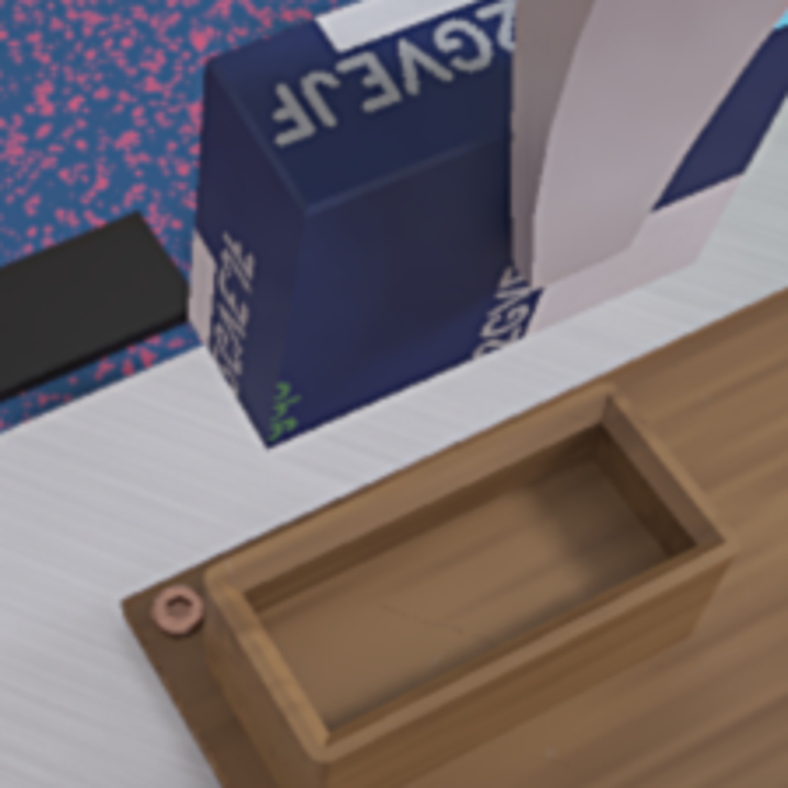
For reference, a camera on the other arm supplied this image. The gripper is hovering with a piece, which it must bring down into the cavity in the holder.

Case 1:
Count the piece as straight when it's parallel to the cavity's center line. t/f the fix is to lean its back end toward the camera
false

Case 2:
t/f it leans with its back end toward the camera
true

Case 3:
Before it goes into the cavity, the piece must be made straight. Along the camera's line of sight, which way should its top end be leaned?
Away from the camera

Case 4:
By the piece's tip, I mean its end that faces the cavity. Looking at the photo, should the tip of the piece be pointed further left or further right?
It should be pointed further right.

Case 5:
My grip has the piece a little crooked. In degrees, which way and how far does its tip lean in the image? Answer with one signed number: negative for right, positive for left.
4°

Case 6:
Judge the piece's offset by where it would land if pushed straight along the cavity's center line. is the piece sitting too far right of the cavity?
no
